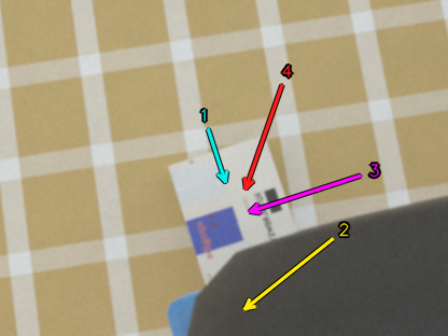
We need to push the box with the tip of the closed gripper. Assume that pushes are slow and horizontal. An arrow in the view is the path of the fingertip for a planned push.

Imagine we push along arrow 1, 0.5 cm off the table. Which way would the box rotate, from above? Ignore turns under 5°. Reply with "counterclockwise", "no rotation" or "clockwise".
no rotation

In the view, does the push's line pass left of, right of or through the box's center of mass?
Through it

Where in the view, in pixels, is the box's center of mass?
(237, 216)

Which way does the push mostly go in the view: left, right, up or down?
down

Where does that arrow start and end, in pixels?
From (208, 129) to (225, 181)
